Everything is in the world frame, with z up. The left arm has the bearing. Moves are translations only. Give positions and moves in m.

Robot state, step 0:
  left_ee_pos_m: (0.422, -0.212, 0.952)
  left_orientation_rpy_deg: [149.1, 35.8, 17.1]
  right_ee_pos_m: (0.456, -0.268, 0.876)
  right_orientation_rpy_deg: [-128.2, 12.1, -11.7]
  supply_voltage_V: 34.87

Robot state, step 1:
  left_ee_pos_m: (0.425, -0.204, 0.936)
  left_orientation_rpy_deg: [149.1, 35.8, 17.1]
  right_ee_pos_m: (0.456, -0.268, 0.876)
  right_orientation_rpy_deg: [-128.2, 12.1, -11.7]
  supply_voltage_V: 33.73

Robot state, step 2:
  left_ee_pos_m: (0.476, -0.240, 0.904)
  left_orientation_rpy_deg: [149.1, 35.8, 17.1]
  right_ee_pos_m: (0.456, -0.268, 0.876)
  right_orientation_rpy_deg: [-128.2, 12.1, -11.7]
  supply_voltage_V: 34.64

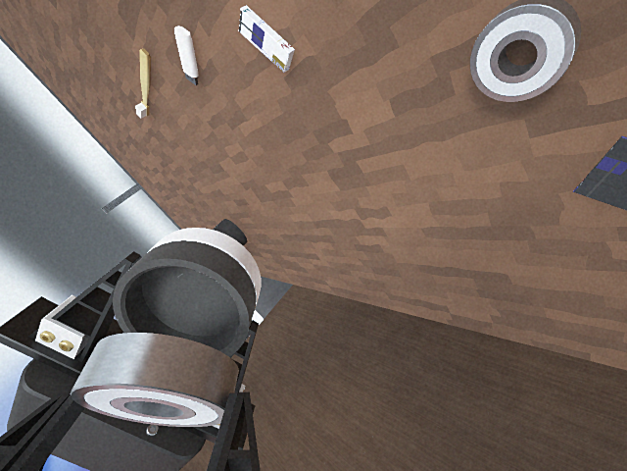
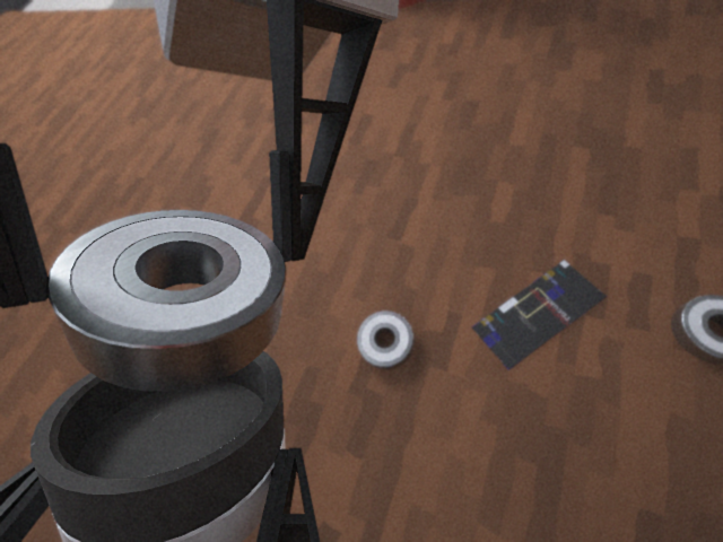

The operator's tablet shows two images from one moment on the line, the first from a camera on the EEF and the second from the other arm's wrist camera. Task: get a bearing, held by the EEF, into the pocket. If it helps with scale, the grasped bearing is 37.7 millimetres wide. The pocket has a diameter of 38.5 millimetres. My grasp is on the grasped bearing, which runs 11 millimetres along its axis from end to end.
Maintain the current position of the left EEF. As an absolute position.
(0.476, -0.240, 0.904)

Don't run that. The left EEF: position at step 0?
(0.422, -0.212, 0.952)
